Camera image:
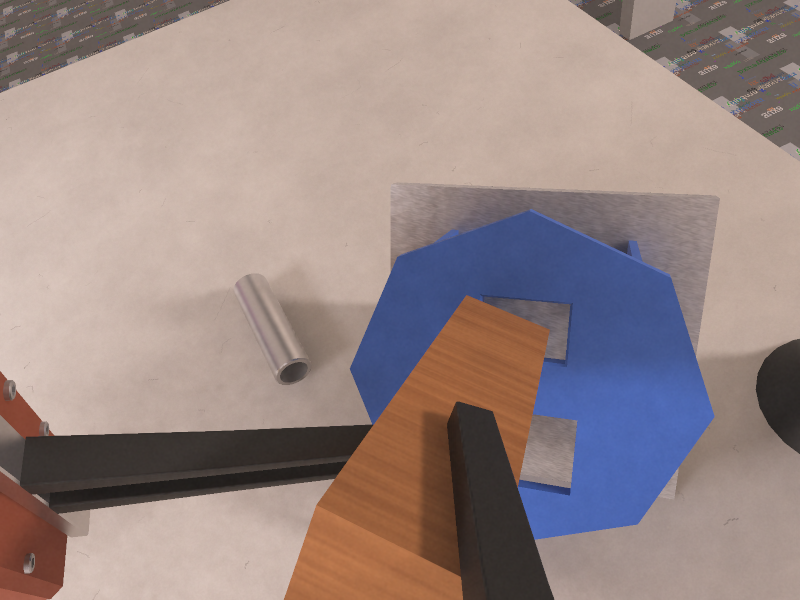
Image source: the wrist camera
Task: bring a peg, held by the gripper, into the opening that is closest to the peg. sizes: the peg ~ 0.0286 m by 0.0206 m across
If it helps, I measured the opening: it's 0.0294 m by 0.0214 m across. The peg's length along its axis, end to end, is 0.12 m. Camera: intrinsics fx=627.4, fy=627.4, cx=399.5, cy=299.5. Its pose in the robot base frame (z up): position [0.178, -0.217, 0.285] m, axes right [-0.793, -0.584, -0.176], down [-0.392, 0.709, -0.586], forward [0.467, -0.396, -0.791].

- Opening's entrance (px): (523, 330)
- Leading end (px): (496, 339)
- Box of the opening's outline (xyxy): [479, 296, 570, 365]
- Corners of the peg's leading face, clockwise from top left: (466, 294), (549, 329), (525, 383), (445, 349)
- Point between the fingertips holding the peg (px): (447, 466)
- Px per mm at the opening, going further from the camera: 2.8
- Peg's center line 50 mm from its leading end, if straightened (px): (465, 403)
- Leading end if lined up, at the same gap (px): (518, 343)
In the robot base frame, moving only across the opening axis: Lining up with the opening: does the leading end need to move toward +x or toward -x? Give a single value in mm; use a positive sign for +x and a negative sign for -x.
-6.9
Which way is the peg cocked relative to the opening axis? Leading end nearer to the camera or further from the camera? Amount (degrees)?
0 degrees
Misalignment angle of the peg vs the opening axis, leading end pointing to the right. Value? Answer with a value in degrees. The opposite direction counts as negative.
-1
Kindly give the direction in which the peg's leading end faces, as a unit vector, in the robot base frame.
[0.31, -0.72, -0.62]
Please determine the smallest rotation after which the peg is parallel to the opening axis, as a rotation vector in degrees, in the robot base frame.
[0, 0, -1]
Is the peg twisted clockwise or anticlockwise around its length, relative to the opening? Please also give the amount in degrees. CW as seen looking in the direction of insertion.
Clockwise, 18 degrees
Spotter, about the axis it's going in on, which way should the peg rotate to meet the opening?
Counterclockwise
